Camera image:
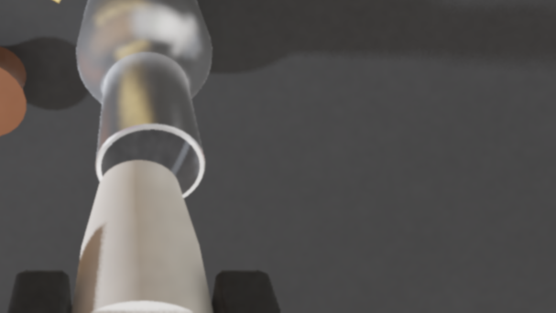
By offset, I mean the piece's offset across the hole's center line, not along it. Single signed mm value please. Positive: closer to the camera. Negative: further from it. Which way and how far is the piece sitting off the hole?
-2
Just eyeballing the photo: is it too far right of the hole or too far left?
It's too far left.
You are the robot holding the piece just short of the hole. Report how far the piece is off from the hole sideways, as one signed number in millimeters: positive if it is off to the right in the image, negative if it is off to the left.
-3 mm
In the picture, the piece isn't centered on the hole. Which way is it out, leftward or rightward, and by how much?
Leftward, 3 mm
